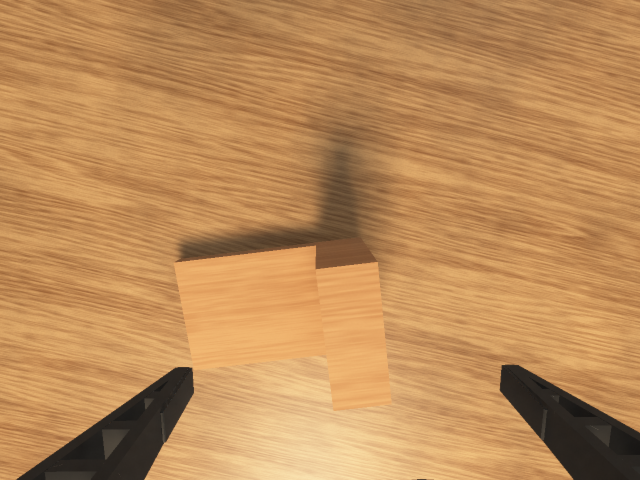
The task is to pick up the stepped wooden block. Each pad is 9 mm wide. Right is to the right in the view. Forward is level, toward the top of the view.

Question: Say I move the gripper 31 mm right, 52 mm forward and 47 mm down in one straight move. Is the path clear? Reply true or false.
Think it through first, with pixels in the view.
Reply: Path of the gripper's tip: (347, 378) to (413, 207)
Height above the table: 86 mm to 40 mm
Nothing is in the way.
Answer: true

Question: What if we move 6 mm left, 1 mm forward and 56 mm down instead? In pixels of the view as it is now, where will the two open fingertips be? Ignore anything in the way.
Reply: (217, 314) and (431, 313)

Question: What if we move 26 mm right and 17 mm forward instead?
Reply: (273, 331) and (586, 329)

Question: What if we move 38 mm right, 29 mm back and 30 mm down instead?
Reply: (312, 406) and (552, 404)

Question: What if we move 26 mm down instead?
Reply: (214, 345) and (469, 343)
